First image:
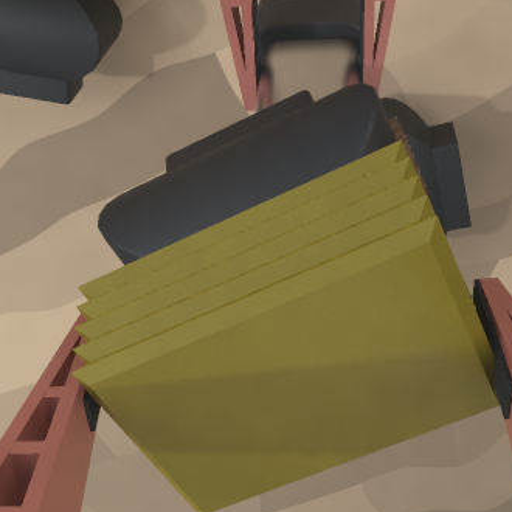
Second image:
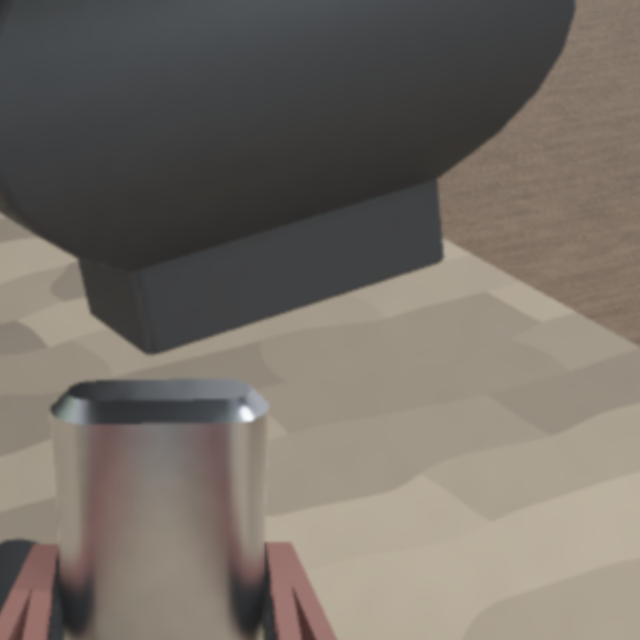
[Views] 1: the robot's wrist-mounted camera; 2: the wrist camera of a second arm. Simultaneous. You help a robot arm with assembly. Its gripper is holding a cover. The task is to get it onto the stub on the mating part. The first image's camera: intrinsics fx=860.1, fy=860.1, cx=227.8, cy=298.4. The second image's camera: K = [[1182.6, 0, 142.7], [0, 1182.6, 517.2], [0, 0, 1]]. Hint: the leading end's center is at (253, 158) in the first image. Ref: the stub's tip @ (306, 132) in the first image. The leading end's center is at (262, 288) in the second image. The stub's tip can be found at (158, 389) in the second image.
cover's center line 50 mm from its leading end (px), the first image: (284, 307)
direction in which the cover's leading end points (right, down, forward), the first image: [-0.08, -0.64, 0.76]
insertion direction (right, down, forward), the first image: [0.09, -0.66, 0.75]
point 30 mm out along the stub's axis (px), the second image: (154, 110)
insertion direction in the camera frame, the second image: [0.02, 0.89, 0.46]
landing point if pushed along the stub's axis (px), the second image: (259, 390)
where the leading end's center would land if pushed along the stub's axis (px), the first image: (257, 130)
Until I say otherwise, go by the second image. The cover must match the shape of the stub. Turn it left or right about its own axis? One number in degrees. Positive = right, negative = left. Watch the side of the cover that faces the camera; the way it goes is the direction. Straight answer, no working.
-21
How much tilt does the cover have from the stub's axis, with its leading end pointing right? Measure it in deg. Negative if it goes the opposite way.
10
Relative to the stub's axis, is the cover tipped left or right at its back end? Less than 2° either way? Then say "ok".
left
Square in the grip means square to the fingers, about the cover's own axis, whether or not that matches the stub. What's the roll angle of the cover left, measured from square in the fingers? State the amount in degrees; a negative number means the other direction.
-21
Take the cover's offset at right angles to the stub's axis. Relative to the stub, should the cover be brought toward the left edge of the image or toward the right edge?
It should be brought toward the left edge.
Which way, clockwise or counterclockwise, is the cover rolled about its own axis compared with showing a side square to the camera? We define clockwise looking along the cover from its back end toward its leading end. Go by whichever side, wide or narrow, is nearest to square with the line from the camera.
counterclockwise
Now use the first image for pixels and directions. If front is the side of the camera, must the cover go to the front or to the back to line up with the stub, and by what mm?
To the front, 0.8 mm.
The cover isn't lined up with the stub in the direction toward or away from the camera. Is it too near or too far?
Too far
